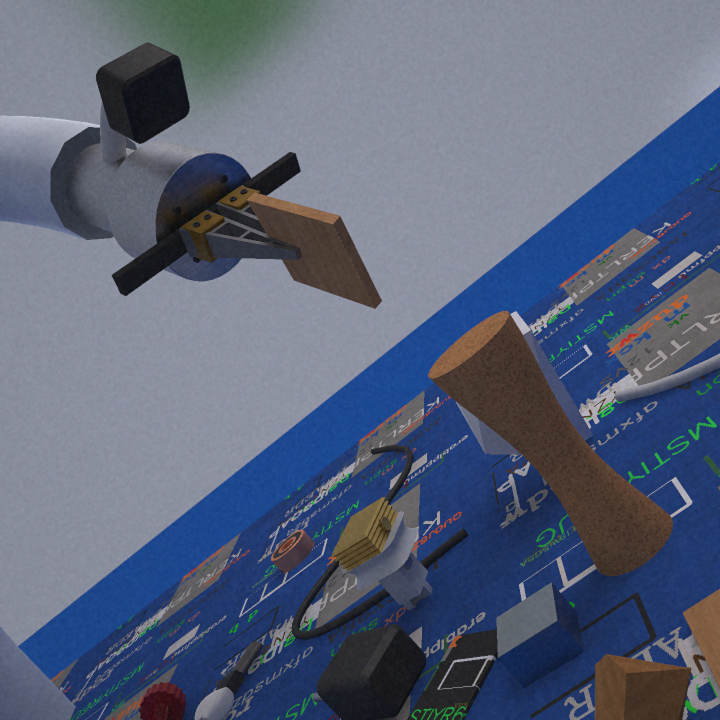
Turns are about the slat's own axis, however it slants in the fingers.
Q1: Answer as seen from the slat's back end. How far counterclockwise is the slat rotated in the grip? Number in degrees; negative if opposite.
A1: -12
